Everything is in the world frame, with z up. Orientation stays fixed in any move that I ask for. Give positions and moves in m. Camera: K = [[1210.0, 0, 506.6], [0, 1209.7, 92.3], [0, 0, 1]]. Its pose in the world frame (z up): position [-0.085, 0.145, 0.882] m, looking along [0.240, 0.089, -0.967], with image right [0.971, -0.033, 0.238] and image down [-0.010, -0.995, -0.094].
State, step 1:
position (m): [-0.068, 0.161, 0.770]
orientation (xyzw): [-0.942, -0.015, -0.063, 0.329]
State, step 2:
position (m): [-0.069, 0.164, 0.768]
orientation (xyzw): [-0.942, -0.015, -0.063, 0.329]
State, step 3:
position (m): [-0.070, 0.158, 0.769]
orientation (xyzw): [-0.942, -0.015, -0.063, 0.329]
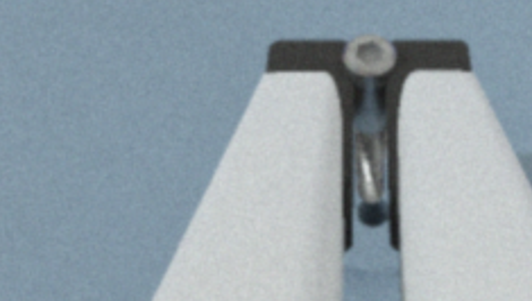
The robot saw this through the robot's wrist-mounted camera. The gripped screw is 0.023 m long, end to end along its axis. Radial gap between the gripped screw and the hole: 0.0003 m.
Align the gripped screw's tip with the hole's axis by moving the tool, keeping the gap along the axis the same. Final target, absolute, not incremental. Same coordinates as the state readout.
[-0.070, 0.158, 0.769]

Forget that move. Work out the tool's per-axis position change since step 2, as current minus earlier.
[-0.001, -0.006, 0.001]

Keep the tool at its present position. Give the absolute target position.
[-0.070, 0.158, 0.769]

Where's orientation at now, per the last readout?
[-0.942, -0.015, -0.063, 0.329]
